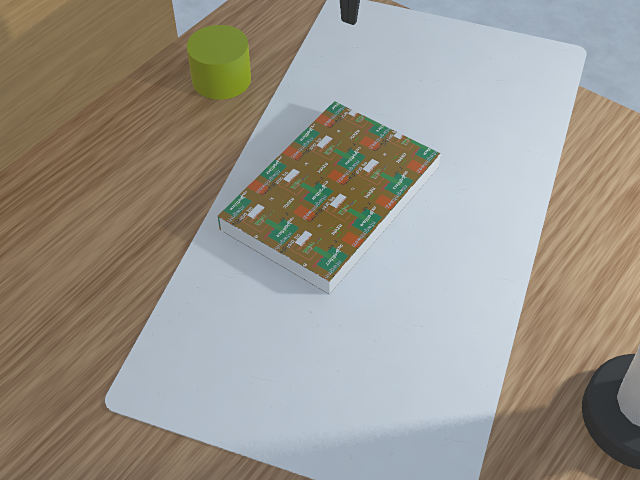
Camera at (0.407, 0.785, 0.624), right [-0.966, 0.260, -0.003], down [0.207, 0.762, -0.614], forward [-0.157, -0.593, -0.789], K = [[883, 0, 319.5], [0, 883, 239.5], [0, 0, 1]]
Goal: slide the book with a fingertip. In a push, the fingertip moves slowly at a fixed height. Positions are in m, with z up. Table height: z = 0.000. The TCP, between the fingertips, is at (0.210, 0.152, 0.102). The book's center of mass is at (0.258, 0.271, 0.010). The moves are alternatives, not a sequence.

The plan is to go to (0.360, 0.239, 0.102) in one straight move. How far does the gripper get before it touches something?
All the way

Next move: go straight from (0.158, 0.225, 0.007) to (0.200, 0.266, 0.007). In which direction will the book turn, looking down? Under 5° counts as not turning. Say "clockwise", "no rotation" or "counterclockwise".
clockwise

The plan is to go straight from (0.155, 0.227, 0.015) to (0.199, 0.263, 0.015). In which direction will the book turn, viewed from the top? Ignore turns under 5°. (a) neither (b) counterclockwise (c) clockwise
c

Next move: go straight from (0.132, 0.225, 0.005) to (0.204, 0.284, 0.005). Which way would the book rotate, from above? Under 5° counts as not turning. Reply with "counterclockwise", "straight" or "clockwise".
clockwise

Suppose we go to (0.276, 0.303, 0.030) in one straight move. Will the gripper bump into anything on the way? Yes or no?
No

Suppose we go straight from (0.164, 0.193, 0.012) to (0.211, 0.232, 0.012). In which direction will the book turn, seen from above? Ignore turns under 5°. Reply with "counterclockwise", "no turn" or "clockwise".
no turn

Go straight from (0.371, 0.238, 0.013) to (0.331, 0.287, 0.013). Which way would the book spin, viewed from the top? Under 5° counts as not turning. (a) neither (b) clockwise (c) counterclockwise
c

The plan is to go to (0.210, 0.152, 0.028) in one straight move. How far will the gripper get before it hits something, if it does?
All the way

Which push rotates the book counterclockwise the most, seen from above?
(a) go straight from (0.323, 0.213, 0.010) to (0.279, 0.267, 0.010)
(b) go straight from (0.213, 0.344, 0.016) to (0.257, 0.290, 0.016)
(a)

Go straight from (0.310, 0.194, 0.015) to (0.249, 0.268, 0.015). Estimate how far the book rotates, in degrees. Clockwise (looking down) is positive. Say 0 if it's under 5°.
10

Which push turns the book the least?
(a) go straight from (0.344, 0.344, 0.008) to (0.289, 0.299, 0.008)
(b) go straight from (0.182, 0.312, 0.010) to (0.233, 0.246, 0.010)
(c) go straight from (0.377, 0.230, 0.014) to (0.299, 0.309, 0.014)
(a)
